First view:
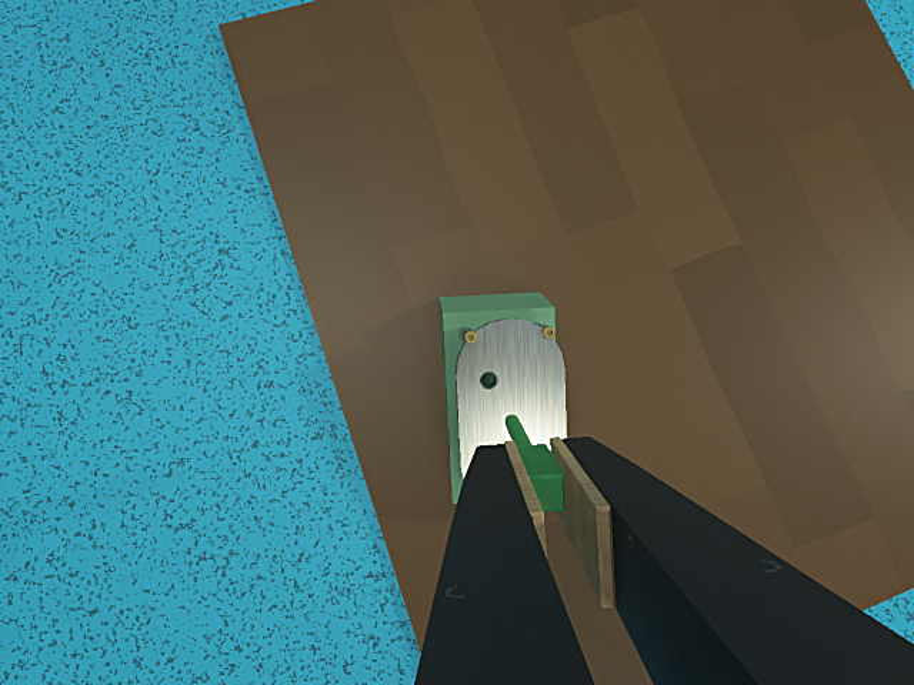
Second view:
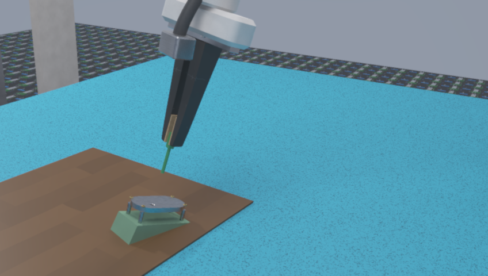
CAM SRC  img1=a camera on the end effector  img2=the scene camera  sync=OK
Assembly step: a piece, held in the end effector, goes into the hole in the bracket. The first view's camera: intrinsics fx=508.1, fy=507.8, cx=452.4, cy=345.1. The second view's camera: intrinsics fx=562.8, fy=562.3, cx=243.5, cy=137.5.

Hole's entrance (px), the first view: [489, 380]
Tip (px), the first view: [511, 421]
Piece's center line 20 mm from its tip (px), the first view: [522, 443]
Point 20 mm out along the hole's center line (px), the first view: [498, 391]
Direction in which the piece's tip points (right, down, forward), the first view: [-0.01, -0.11, 0.99]
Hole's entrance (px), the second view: [152, 204]
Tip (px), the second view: [162, 172]
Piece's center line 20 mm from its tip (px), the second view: [166, 156]
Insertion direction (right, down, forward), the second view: [-0.24, 0.96, 0.18]
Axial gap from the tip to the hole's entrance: 39 mm
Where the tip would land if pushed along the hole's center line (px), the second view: [155, 204]
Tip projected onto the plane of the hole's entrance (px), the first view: [490, 393]
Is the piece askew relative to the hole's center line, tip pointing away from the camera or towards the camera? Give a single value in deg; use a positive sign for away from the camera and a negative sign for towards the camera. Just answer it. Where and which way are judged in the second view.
3.0
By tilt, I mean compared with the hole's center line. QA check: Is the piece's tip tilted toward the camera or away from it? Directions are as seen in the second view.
The tip is tilted 3.0° away from the camera.
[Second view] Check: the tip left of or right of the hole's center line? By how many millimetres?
4 mm right
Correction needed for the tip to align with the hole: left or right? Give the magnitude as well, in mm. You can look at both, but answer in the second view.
4 mm left
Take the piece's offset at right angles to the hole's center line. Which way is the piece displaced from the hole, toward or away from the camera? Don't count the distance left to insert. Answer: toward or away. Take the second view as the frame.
away
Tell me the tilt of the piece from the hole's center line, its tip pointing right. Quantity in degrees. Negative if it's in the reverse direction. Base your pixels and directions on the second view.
-3.0
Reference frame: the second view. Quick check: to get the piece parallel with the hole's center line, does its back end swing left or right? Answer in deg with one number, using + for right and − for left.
-3.0
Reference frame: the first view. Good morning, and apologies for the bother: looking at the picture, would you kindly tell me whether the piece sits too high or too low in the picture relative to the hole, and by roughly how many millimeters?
Too low, by 5 mm
